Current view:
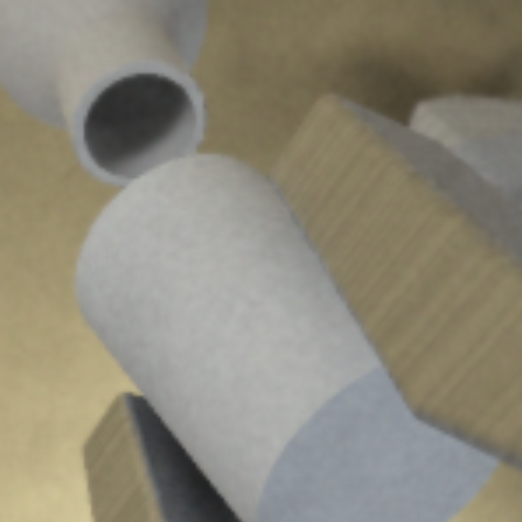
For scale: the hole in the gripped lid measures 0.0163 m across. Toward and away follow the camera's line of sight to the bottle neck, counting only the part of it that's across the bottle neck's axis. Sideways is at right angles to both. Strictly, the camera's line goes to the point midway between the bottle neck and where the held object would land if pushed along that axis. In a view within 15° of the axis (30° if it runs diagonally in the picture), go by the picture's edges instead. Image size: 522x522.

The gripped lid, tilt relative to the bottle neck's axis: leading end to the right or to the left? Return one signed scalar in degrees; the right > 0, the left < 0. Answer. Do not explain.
-15
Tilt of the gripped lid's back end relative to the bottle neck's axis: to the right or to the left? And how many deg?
right, 15°
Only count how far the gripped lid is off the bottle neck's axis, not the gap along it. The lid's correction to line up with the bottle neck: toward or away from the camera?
Toward
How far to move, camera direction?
2.7 mm toward the camera.
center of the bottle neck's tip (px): (139, 127)
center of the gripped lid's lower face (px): (176, 256)
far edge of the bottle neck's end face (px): (161, 182)
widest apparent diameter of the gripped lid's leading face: 228 px
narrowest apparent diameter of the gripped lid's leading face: 165 px
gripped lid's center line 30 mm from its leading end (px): (373, 454)
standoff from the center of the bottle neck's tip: 22.5 mm
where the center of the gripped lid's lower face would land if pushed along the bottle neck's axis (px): (135, 153)
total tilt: 16°
